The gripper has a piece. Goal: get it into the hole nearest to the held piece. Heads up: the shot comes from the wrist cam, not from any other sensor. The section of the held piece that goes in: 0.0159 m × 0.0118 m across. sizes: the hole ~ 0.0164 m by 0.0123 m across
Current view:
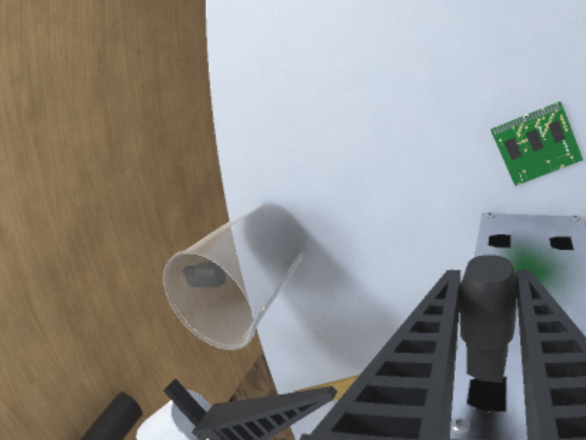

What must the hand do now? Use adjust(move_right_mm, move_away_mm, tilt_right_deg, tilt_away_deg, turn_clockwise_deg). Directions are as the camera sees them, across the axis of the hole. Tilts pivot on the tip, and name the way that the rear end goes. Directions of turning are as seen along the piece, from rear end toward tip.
adjust(0.0, -4.4, 0, -1, -4)
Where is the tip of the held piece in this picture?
(487, 365)
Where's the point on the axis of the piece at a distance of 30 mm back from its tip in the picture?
(488, 288)
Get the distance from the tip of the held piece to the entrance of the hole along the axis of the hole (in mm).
8.7 mm
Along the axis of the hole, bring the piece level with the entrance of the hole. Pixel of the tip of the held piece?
(487, 383)
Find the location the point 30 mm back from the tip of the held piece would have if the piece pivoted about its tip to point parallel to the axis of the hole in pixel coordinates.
(488, 289)
